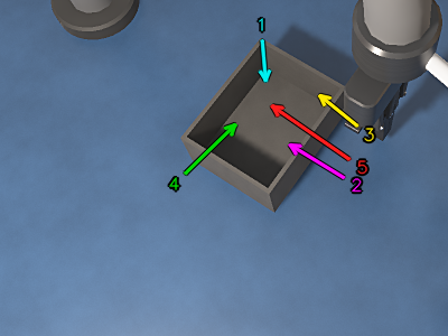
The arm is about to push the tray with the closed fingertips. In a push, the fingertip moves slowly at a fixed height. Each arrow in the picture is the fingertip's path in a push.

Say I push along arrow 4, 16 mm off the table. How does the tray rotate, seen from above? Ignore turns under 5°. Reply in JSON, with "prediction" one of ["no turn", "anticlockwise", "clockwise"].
{"prediction": "clockwise"}
